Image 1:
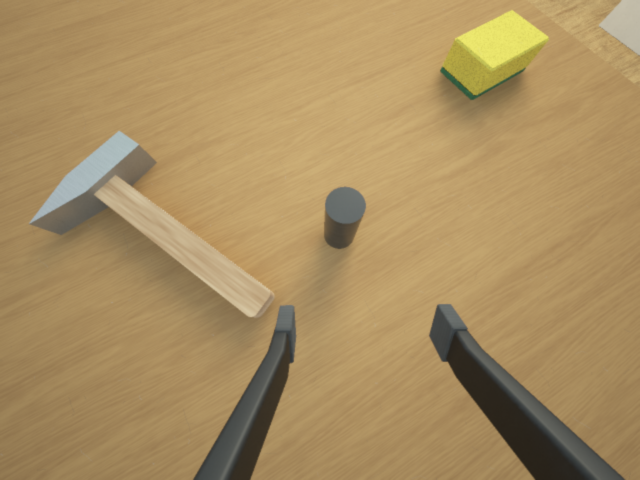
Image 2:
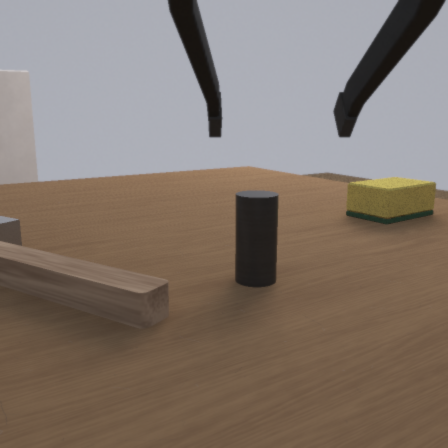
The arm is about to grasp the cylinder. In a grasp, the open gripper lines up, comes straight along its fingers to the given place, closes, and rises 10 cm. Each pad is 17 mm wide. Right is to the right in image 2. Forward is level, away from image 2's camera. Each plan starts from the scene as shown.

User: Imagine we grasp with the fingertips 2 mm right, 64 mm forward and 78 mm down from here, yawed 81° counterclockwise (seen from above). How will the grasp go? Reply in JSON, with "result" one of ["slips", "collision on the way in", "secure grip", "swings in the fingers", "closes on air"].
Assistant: {"result": "collision on the way in"}

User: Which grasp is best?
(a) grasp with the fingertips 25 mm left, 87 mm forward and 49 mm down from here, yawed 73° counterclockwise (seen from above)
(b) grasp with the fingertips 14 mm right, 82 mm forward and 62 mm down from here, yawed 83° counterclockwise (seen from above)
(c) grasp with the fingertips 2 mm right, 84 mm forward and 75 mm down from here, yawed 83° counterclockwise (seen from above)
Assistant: (c)

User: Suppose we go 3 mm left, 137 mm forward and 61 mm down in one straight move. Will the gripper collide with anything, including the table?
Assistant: No

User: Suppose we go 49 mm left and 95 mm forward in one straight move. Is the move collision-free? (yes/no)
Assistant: yes

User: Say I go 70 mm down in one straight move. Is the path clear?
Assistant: Yes.

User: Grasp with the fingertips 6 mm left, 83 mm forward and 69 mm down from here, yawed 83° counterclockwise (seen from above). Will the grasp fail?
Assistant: No.

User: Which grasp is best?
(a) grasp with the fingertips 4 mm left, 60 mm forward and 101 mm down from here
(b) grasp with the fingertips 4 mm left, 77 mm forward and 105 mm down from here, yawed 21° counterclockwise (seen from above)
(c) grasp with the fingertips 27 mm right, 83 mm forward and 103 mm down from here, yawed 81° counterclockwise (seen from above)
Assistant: (b)

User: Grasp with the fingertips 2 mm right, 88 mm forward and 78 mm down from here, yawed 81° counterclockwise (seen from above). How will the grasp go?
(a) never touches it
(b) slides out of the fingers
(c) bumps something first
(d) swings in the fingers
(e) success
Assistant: e

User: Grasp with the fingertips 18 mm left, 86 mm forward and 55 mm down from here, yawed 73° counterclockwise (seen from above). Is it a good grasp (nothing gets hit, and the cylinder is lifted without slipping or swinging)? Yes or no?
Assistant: Yes

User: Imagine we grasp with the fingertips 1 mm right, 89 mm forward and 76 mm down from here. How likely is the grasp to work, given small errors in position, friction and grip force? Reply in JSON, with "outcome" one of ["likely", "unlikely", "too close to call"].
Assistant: {"outcome": "likely"}
